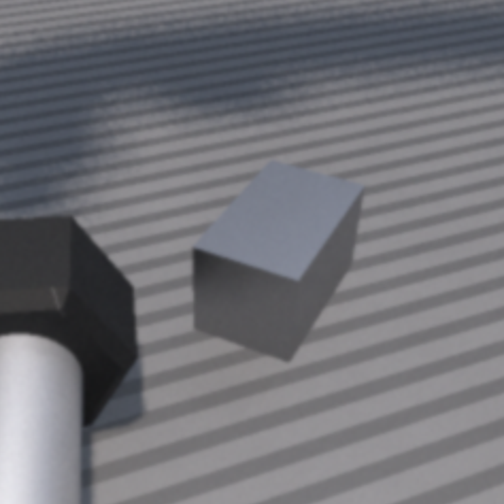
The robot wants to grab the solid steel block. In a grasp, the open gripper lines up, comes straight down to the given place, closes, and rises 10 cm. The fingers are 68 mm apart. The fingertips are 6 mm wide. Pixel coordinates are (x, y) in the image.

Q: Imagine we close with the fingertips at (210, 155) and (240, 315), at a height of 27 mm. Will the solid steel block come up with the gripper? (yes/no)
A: no
